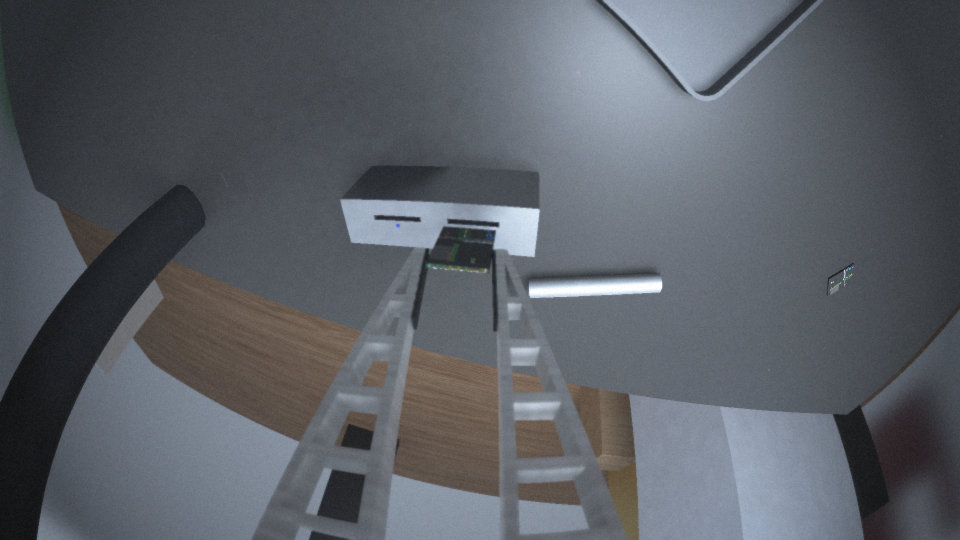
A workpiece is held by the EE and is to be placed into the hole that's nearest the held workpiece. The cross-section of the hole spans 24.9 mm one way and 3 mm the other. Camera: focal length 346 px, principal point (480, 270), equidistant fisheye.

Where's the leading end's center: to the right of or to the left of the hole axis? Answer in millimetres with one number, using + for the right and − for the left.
-1
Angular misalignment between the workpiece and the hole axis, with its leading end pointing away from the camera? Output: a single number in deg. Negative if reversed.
7
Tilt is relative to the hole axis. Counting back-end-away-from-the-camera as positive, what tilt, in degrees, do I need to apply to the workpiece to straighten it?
7 degrees
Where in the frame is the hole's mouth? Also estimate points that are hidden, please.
(473, 222)
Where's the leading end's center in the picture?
(469, 229)
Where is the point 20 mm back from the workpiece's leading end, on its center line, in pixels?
(462, 252)
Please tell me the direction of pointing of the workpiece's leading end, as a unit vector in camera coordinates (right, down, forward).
[0.12, -0.55, 0.83]
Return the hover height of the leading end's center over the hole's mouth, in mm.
8 mm
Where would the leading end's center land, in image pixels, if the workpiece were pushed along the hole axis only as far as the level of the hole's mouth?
(472, 221)
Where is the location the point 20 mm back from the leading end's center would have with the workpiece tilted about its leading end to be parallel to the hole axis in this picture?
(461, 257)
